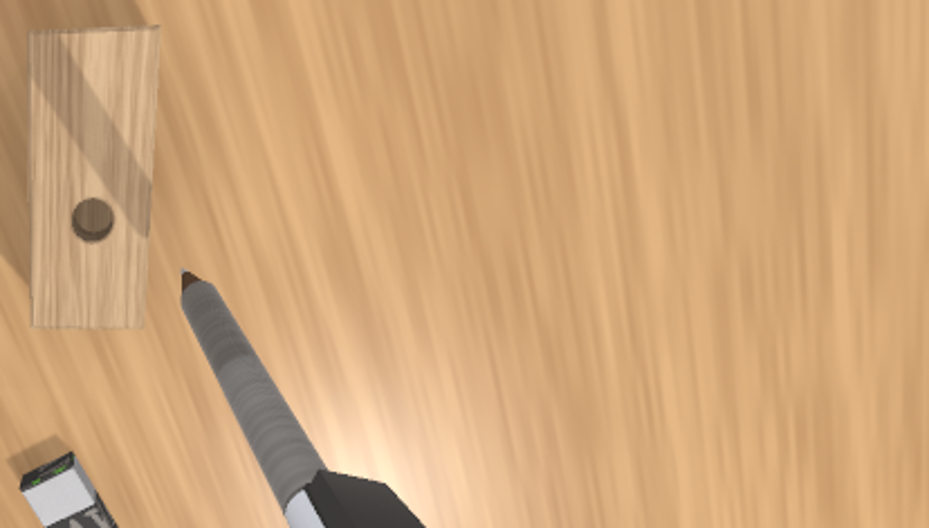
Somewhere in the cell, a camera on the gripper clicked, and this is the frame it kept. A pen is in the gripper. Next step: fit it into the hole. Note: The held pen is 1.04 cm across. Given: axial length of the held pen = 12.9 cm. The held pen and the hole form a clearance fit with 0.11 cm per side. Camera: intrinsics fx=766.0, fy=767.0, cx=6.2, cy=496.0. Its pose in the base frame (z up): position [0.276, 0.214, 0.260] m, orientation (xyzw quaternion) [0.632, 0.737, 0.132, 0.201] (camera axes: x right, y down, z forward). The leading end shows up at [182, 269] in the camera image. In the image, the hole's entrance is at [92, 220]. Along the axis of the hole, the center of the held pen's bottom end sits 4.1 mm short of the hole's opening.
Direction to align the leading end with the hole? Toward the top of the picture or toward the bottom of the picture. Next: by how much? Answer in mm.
13 mm up

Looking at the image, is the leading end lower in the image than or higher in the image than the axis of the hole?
Lower

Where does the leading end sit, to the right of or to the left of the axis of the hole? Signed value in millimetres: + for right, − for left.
28

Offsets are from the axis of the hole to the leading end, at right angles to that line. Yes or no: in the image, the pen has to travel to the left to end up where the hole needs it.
Yes

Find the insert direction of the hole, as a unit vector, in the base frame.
[0.00, 0.00, -1.00]

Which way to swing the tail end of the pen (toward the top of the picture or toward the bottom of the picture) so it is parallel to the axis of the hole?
Up

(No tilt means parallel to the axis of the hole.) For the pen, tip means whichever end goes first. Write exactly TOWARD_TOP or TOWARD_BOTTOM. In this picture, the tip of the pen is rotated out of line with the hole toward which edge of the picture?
TOWARD_TOP

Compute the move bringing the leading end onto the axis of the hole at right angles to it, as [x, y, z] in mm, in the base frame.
[-9.4, -29.0, 0.0]

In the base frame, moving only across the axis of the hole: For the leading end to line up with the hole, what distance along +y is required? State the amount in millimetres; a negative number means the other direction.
-29

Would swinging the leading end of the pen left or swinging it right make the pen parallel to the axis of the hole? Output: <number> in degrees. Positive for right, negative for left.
8
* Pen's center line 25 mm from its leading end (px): [201, 302]
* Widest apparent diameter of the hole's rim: 44 px
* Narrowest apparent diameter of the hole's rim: 41 px
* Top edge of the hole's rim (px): [93, 198]
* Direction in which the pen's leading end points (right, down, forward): [-0.01, -0.60, 0.80]
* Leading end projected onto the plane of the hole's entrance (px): [181, 267]
